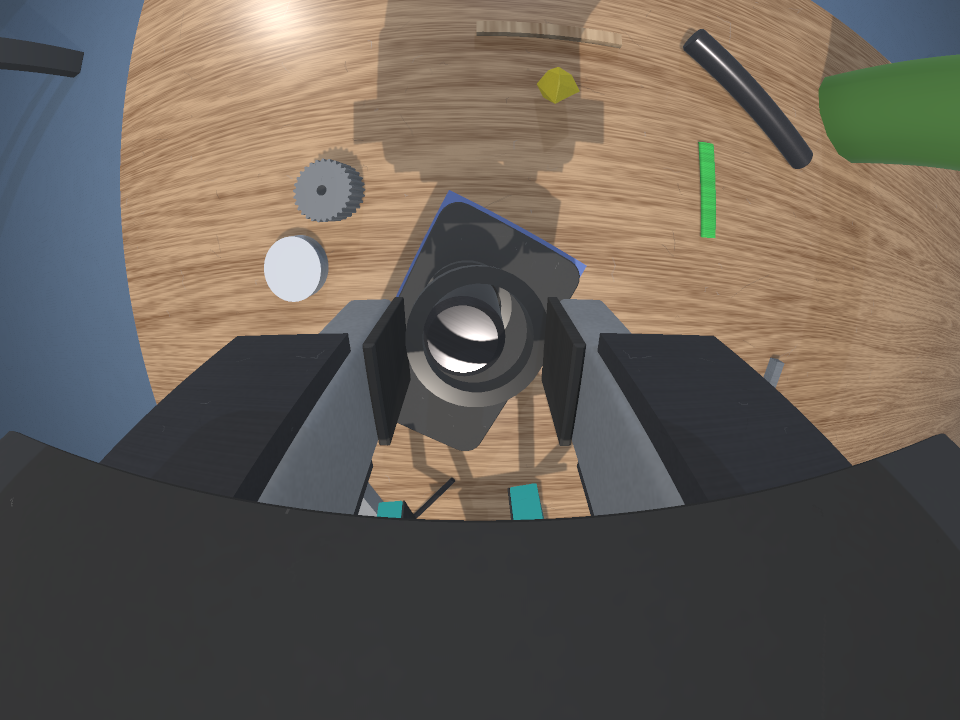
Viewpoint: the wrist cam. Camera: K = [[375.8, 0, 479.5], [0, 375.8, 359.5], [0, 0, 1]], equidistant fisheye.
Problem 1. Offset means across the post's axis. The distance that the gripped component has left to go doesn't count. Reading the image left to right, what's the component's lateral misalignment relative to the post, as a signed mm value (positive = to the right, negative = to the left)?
+3.1 mm

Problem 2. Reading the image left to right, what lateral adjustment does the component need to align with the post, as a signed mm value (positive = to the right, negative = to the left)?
-3.1 mm

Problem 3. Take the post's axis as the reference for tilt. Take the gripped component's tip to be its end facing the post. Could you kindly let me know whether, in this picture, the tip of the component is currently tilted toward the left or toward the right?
The tip is tilted toward the left.

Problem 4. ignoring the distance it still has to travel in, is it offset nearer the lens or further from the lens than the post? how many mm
nearer the lens, 4.8 mm

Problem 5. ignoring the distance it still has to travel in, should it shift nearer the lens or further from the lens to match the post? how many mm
further from the lens, 4.8 mm

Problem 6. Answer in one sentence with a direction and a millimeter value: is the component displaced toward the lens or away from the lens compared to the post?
It is displaced 4.8 mm toward the lens.

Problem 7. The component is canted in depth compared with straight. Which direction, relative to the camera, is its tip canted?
Away from the camera
